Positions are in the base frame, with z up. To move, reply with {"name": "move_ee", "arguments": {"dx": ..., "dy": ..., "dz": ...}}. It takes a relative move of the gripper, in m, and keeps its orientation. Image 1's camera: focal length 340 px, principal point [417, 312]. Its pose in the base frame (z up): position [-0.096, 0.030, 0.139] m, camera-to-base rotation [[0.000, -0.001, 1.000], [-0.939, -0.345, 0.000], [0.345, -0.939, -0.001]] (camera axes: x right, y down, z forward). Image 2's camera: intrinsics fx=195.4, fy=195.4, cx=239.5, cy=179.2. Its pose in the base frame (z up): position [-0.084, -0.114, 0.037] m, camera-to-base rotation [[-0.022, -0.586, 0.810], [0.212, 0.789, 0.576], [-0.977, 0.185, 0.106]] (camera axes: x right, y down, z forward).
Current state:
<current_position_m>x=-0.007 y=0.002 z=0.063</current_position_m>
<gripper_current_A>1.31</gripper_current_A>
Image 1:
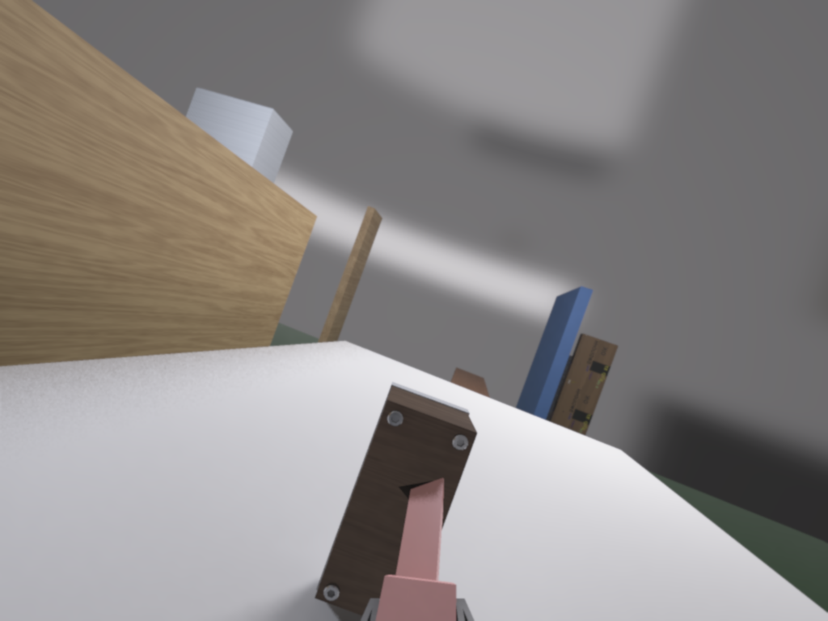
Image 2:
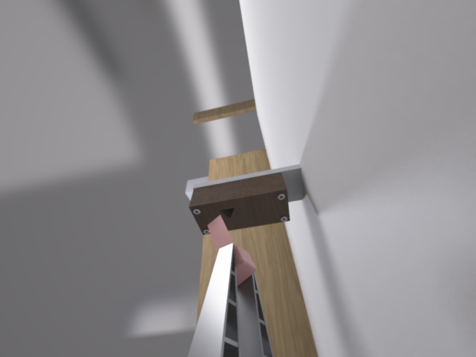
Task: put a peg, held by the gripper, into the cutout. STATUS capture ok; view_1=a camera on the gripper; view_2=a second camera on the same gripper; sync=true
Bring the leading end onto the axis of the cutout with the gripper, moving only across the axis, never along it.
{"name": "move_ee", "arguments": {"dx": 0.000, "dy": 0.003, "dz": -0.009}}
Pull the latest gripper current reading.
1.31 A
